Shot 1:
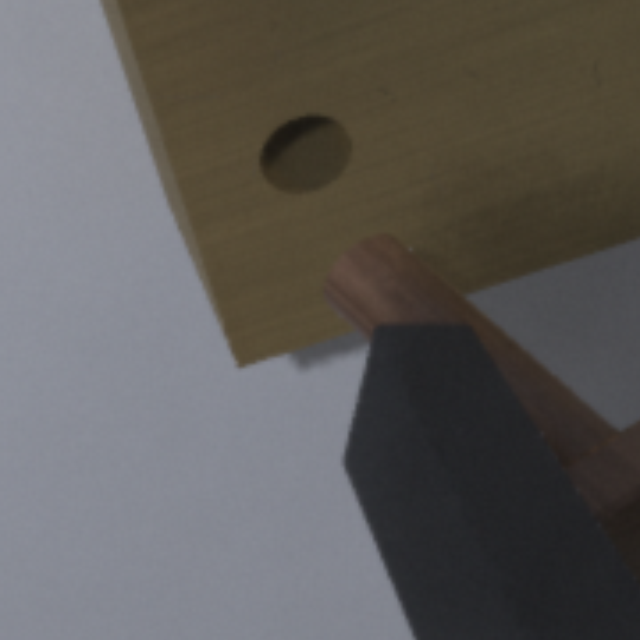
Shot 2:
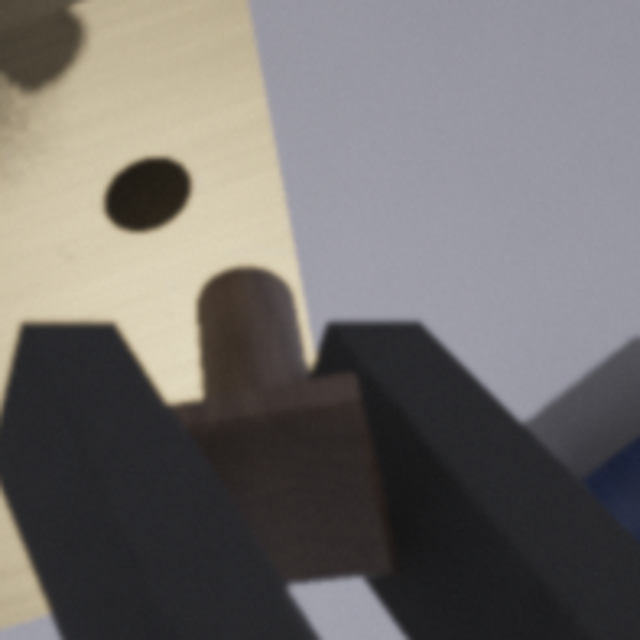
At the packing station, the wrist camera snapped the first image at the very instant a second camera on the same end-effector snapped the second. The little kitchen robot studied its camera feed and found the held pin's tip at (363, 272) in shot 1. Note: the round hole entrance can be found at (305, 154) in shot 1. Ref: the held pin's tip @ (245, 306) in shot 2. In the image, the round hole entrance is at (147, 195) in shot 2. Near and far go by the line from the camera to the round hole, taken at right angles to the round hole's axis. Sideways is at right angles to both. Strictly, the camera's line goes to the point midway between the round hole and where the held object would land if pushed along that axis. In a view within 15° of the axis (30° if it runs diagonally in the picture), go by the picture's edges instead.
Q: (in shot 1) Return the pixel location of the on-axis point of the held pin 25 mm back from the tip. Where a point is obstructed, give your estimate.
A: (595, 483)

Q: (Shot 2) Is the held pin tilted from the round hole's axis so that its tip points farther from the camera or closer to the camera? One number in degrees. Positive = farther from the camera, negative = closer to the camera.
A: +18

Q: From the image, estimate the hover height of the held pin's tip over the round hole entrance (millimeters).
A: 18 mm

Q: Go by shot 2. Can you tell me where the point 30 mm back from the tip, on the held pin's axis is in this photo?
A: (270, 501)

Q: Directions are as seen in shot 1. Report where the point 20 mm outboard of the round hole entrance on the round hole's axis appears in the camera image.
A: (378, 281)

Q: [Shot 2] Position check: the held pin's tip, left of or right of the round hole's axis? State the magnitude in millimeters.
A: right, 1 mm

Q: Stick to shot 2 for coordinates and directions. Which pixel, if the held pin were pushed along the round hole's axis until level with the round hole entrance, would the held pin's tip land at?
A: (155, 194)

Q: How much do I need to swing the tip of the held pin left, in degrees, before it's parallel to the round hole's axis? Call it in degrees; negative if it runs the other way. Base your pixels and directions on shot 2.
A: +12

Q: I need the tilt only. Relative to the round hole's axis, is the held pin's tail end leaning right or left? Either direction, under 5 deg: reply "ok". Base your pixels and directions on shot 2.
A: left

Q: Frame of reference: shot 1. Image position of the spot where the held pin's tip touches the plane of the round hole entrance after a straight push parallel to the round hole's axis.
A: (298, 155)

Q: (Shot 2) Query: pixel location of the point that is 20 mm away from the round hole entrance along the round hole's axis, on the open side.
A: (245, 317)

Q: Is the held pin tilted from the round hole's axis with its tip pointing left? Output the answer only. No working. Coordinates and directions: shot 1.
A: yes

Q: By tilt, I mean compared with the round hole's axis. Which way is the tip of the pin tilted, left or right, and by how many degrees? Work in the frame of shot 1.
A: Left, 15 degrees

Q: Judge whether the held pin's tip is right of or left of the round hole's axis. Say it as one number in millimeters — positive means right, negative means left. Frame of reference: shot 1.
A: -1
